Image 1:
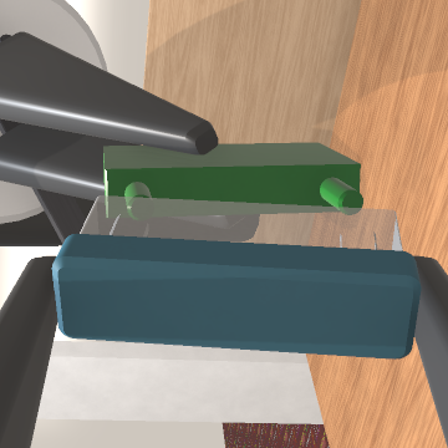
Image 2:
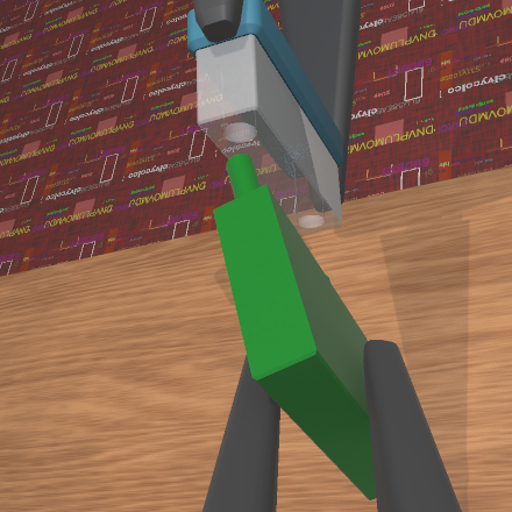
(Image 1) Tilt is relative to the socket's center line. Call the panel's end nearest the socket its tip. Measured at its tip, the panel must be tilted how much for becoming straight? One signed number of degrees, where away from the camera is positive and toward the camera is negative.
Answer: +17°
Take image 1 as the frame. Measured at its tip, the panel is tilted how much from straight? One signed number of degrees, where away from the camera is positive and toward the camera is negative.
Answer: -17°
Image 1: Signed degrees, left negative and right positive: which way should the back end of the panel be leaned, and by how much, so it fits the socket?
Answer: +11°
